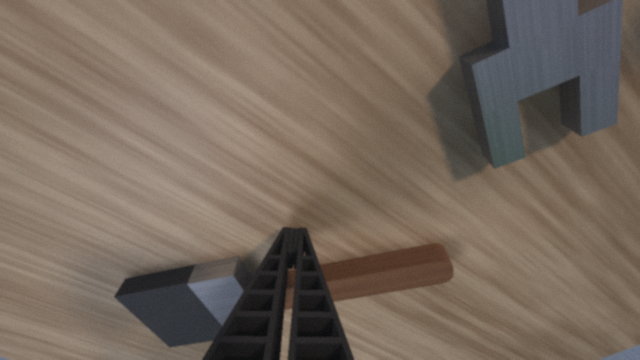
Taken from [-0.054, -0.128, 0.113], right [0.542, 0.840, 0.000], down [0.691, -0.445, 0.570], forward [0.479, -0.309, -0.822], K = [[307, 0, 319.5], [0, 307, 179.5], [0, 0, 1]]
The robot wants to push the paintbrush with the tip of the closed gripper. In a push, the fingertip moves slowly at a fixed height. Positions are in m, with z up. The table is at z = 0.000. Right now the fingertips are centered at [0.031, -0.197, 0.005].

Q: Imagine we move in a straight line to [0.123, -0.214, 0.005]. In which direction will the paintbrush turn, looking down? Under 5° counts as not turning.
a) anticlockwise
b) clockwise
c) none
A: b

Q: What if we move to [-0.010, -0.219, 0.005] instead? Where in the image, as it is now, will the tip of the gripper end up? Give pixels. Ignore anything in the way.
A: [202, 201]

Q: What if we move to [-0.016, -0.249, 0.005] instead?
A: [146, 220]

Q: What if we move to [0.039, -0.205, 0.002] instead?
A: [292, 246]
